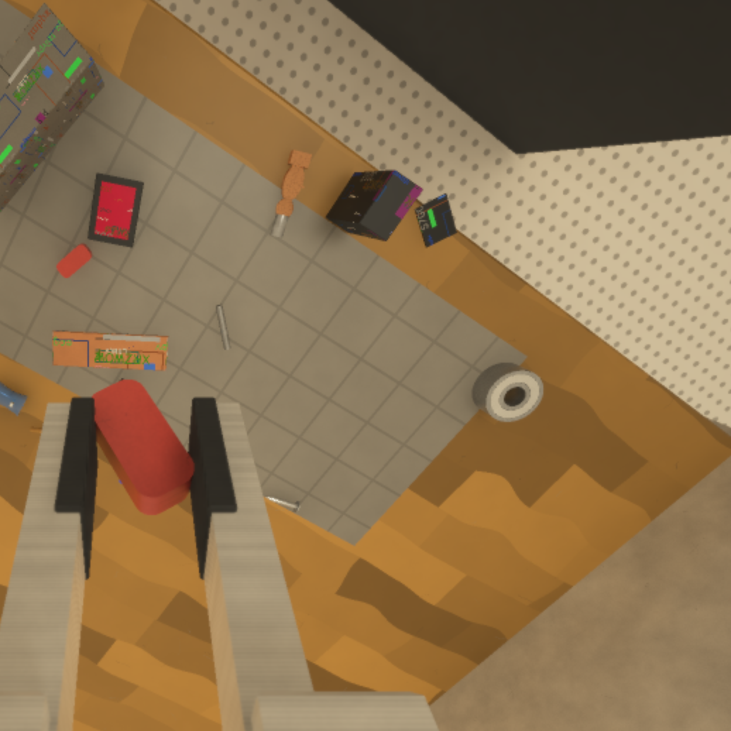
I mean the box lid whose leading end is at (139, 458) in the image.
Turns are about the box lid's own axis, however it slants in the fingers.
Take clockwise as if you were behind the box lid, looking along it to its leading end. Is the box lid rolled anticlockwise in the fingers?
yes

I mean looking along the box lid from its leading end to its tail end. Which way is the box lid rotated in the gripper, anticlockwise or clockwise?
clockwise
